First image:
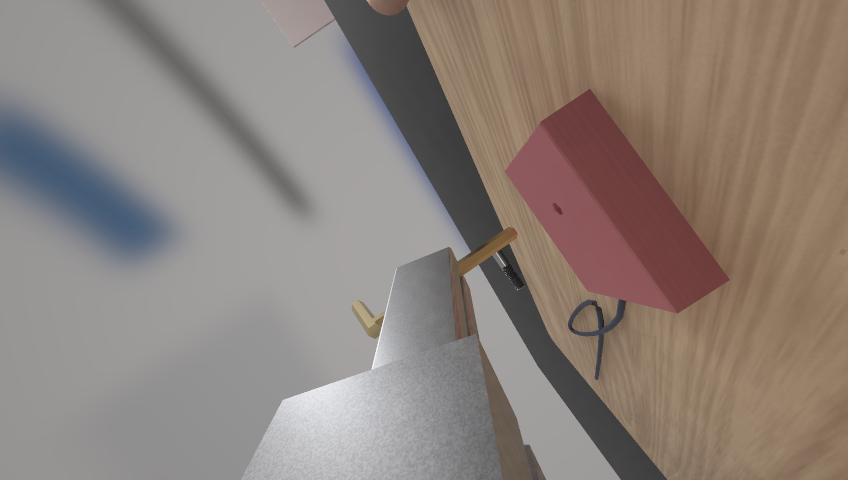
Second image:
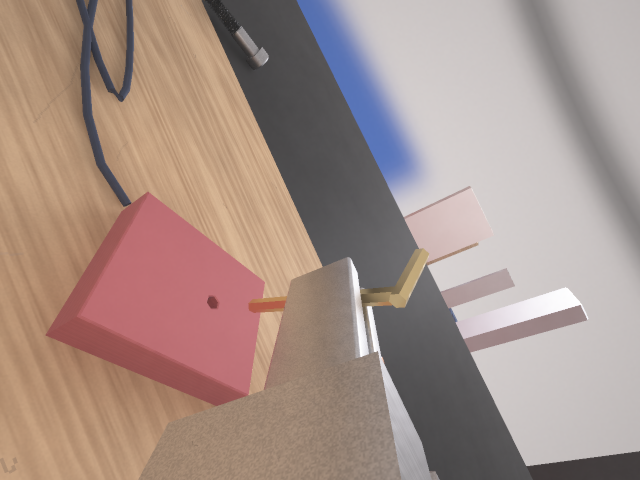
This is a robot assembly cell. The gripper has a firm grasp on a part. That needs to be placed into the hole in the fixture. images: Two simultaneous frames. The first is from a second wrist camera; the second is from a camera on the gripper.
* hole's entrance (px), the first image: (557, 209)
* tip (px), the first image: (513, 231)
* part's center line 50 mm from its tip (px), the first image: (394, 313)
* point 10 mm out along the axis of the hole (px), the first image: (534, 224)
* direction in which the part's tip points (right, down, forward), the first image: [0.81, -0.51, 0.29]
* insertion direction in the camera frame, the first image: [0.83, -0.55, -0.02]
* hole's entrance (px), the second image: (213, 302)
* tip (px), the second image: (252, 306)
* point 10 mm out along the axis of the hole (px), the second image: (231, 293)
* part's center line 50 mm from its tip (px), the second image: (374, 297)
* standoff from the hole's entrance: 20 mm
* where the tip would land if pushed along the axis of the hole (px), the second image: (213, 323)
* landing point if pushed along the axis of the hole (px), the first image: (561, 200)
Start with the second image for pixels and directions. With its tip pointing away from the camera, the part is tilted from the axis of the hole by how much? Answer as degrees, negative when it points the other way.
14
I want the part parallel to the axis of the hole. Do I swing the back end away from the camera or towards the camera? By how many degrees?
away, 14°
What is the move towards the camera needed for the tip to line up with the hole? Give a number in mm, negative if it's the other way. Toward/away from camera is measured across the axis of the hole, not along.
-4
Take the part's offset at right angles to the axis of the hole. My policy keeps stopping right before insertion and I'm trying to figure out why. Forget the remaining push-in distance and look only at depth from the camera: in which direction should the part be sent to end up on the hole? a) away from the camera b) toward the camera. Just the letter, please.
a
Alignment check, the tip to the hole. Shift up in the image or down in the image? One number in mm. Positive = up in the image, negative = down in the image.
7
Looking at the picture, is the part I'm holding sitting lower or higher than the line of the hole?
lower
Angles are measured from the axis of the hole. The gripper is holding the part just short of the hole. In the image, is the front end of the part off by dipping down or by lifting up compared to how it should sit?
up
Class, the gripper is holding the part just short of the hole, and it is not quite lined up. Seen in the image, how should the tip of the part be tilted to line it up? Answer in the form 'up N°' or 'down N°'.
down 12°
